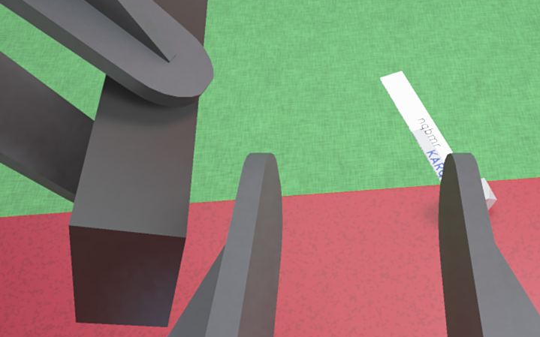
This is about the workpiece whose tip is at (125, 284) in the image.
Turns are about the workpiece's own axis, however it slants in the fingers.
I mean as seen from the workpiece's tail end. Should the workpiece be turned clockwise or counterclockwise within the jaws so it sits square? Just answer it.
Counterclockwise

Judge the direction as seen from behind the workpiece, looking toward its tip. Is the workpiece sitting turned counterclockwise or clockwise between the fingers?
Clockwise

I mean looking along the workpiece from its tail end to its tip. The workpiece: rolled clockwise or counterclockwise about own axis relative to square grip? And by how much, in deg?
Clockwise, 17.9°
